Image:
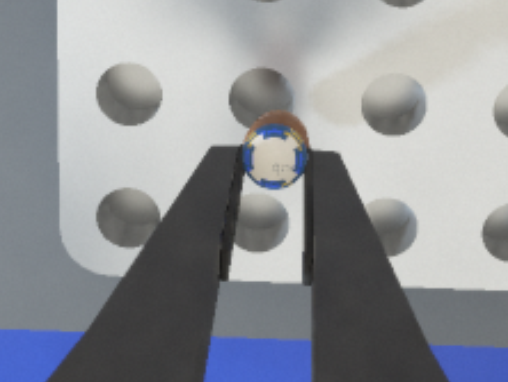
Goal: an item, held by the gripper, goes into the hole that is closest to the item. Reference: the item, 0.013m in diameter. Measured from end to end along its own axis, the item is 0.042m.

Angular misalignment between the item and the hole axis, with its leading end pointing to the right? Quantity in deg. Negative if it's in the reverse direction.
1
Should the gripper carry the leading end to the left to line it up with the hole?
yes
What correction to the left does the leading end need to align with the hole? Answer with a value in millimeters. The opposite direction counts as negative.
4.3
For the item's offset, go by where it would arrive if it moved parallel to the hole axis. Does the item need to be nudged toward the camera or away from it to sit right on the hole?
Toward it
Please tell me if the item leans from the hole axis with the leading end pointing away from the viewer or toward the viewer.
away
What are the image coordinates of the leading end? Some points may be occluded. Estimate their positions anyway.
(278, 140)
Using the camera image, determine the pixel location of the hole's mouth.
(261, 99)
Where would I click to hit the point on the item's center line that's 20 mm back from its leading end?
(276, 148)
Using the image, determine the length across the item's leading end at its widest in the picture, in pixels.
55
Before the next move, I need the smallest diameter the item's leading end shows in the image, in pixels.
55
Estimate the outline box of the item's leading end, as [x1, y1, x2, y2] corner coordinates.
[251, 112, 305, 167]
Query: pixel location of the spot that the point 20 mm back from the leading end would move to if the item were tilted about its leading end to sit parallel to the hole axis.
(277, 175)
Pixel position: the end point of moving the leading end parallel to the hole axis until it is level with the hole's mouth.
(279, 120)
